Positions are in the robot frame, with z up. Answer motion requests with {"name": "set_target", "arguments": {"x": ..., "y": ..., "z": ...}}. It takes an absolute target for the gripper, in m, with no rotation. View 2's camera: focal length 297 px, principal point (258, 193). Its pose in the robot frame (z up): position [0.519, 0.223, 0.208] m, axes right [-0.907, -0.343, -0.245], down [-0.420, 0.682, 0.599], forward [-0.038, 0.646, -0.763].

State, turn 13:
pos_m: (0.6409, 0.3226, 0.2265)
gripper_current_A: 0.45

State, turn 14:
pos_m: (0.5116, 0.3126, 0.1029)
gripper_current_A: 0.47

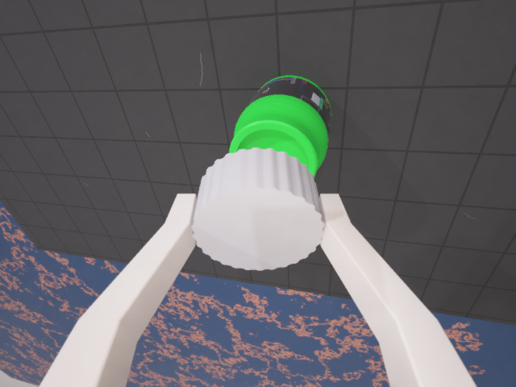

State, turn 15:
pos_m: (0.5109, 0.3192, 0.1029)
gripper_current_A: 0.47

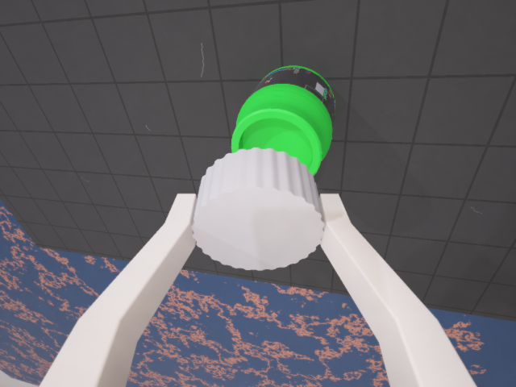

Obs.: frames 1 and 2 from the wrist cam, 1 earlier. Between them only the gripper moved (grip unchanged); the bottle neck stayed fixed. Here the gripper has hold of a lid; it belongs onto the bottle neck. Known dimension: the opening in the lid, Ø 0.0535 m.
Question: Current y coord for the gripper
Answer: 0.3192 m

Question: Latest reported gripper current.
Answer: 0.47 A
